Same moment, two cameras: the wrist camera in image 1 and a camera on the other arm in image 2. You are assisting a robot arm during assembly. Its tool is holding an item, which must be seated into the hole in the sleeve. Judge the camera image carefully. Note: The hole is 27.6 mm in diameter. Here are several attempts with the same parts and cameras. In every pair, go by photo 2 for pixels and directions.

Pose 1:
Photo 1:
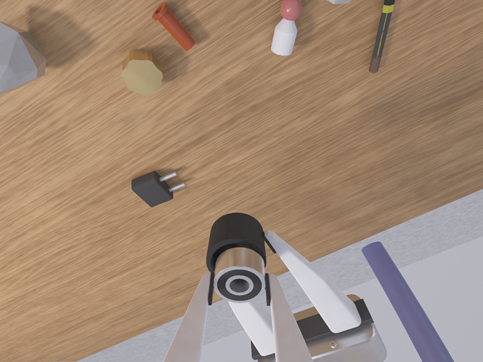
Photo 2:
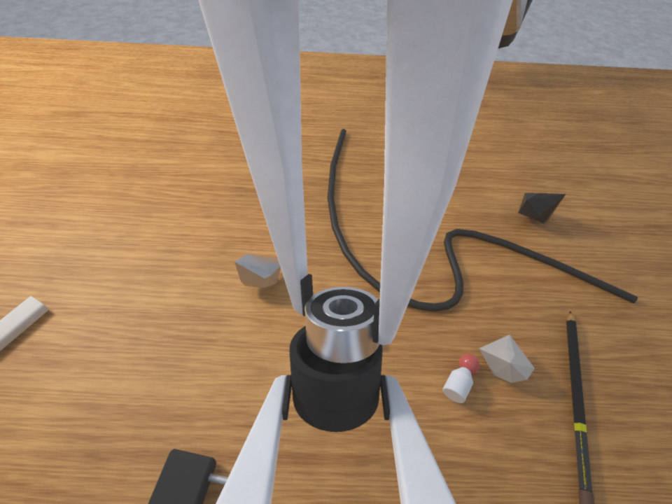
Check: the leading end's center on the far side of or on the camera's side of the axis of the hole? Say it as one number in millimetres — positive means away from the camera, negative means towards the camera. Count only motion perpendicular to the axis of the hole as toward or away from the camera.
0.2

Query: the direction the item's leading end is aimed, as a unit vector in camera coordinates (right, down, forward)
[0.01, 0.90, 0.44]

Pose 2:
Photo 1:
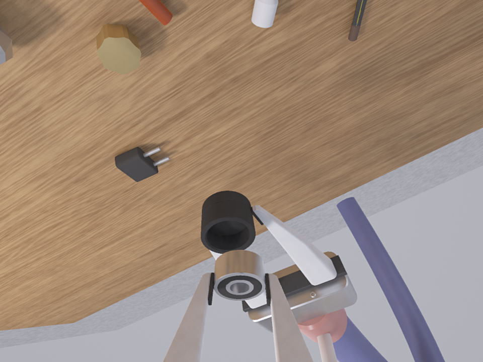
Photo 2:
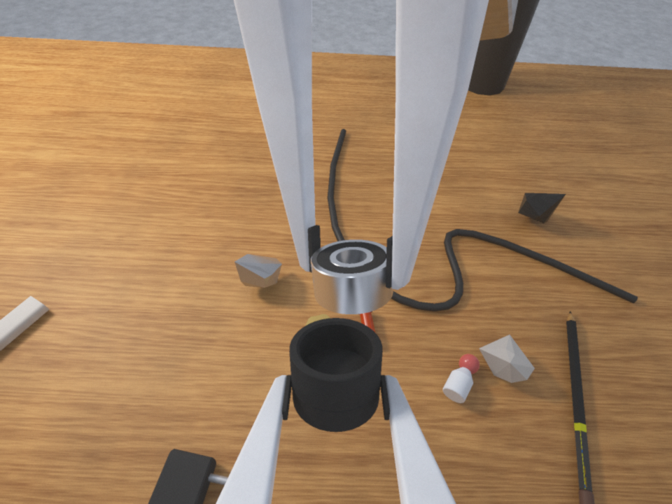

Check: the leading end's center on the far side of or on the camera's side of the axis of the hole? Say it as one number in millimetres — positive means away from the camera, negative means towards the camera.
0.7

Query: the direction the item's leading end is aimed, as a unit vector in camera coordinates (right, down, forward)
[0.07, 0.89, 0.44]

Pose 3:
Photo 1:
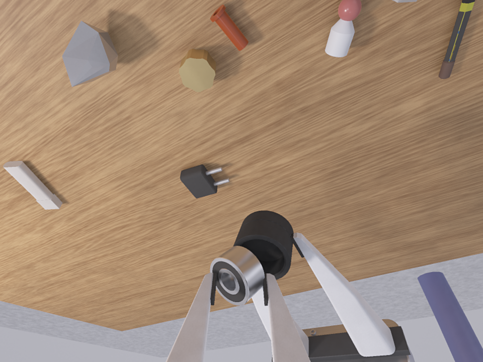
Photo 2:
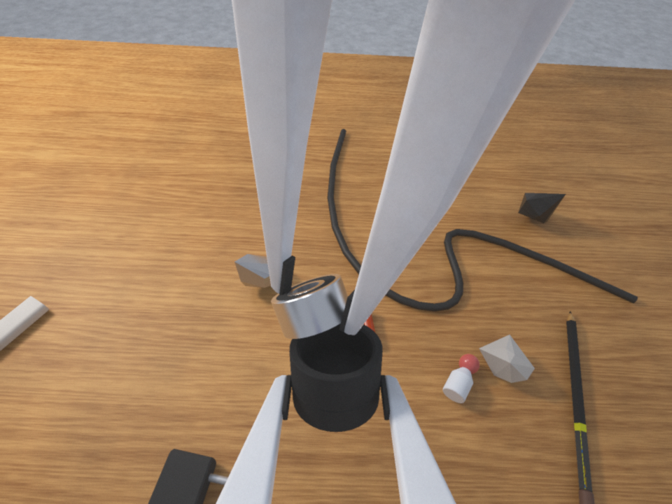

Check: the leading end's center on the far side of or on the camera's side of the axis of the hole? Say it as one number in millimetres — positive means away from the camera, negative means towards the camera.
3.6

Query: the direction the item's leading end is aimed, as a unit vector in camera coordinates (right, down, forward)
[0.33, 0.94, 0.13]

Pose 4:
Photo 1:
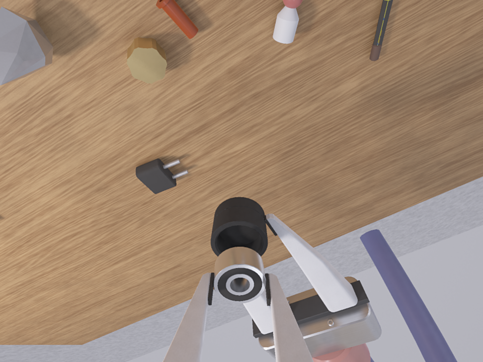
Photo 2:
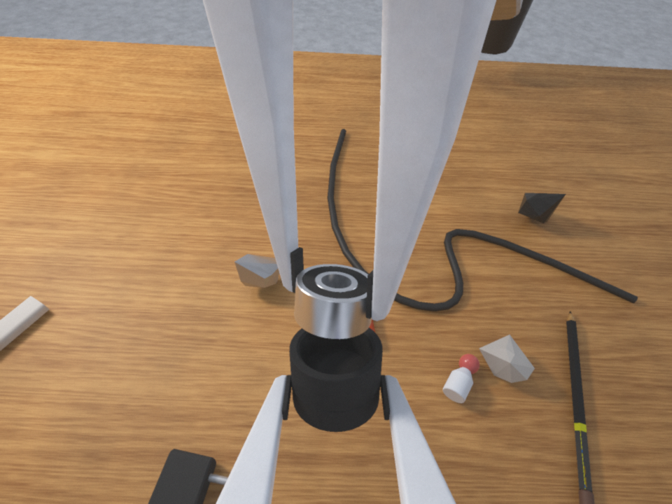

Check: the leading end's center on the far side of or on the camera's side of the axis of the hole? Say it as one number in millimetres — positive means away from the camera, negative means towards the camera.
-2.0

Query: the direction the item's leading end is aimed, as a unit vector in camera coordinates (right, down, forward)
[-0.09, 0.92, 0.39]

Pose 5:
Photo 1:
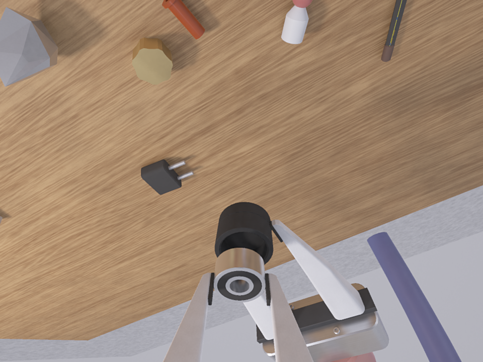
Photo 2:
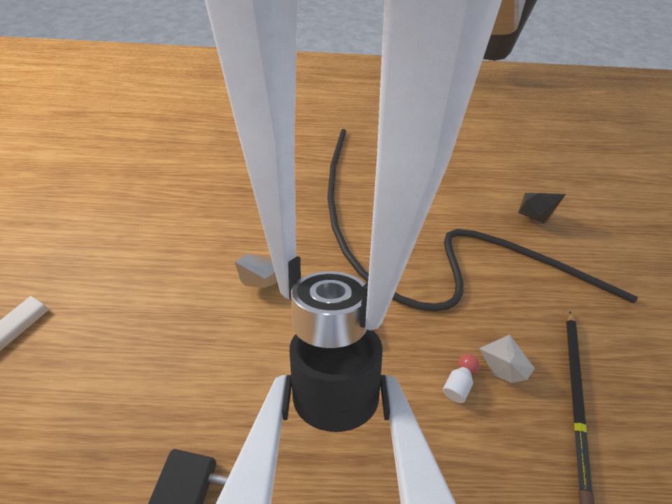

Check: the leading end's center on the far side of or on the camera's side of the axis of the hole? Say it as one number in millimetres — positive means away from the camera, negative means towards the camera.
0.2

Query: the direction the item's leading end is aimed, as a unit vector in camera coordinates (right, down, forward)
[-0.03, 0.89, 0.45]

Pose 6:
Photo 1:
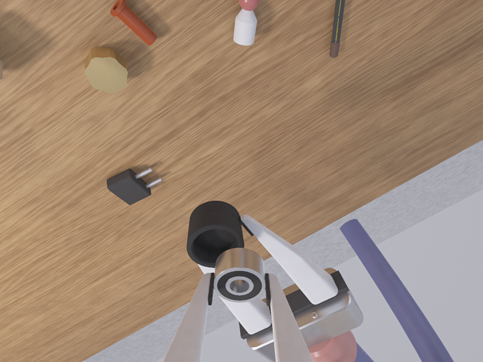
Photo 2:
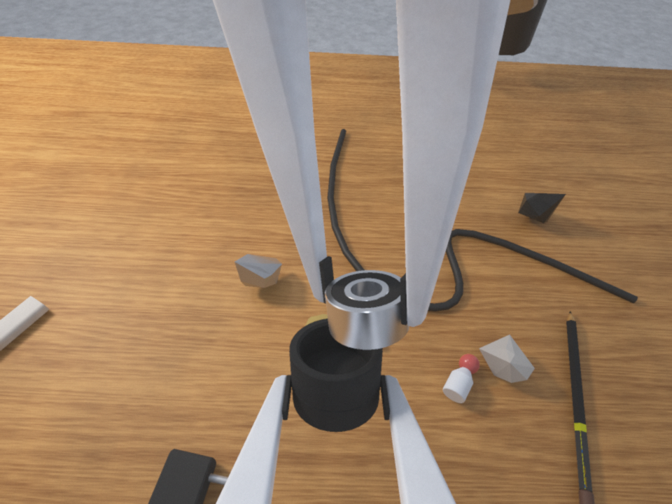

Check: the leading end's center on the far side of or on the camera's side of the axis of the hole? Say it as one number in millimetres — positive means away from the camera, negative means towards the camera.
-6.4

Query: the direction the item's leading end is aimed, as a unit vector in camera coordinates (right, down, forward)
[0.09, 0.91, 0.40]
